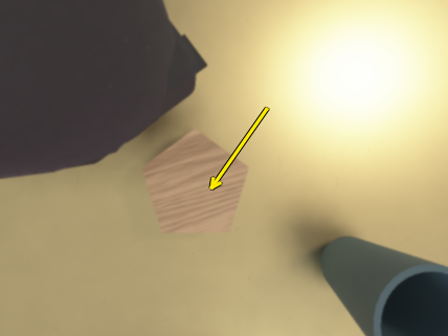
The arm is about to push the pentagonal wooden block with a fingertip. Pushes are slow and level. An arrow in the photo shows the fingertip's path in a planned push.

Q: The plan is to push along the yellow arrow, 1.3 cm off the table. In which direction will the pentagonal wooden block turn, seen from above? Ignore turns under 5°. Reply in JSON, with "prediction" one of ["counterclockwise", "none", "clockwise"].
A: {"prediction": "clockwise"}

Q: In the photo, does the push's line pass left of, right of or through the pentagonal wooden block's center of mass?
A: Right of it

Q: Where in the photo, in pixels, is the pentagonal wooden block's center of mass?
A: (195, 182)

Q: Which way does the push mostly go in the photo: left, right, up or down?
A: down
